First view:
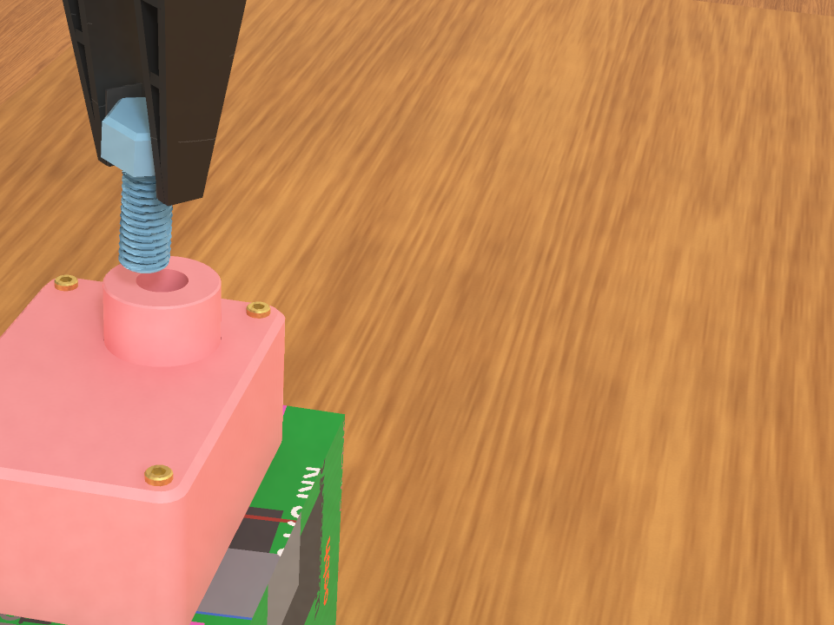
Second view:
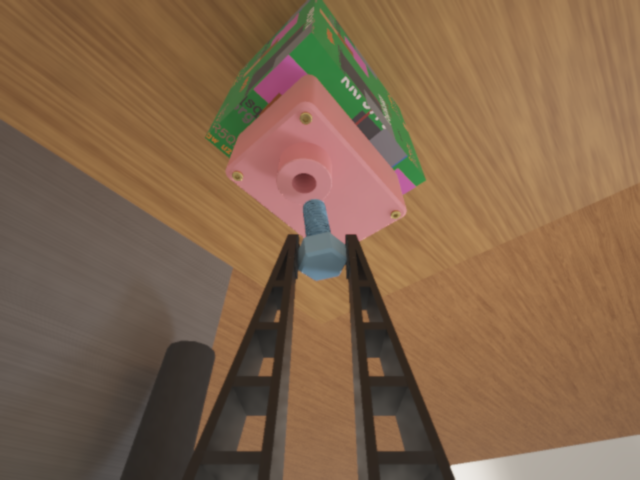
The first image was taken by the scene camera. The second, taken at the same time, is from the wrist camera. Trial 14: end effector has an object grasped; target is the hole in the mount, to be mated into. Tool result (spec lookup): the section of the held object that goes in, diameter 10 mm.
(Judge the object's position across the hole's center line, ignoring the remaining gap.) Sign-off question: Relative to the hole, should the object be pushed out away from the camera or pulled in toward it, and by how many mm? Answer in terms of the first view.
Out away from the camera, 6.8 mm

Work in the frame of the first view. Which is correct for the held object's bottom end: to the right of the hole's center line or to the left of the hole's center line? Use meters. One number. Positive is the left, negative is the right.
0.0034

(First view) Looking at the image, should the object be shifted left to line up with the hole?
No

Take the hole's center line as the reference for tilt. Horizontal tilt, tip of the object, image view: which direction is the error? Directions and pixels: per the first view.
Left

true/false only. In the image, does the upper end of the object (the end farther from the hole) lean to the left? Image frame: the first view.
false

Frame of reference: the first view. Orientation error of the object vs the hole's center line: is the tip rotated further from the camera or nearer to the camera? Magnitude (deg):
further, 7 degrees
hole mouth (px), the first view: [162, 280]
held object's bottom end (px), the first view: [144, 260]
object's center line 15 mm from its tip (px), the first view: [147, 193]
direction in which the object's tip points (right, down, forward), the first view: [-0.13, 0.82, 0.55]
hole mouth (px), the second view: [304, 183]
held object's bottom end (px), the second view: [313, 207]
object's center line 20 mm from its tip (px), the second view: [319, 242]
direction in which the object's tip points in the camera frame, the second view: [-0.13, -0.70, 0.70]
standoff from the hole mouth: 0.0077 m
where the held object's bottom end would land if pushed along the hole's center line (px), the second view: [314, 195]
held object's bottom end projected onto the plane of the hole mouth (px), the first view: [144, 296]

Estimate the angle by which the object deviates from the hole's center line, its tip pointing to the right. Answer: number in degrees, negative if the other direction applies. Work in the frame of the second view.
-7

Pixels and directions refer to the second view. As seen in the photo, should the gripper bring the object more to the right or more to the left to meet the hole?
It should bring it more to the left.
